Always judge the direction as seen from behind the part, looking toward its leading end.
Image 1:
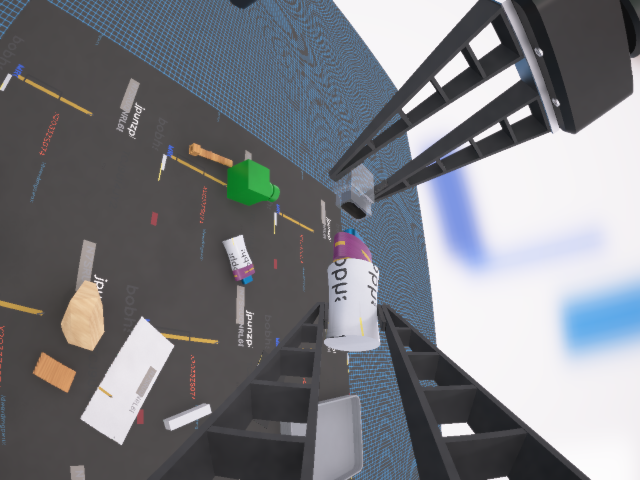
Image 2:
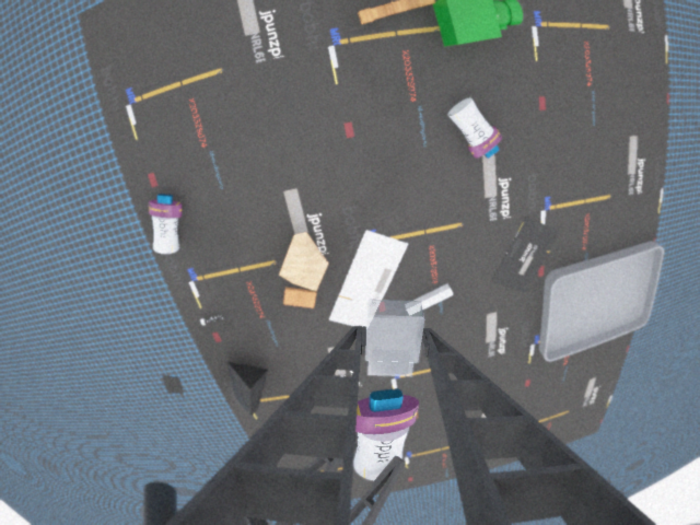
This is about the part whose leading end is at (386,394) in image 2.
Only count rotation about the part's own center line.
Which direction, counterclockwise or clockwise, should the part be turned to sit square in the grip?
clockwise

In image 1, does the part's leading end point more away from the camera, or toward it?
away
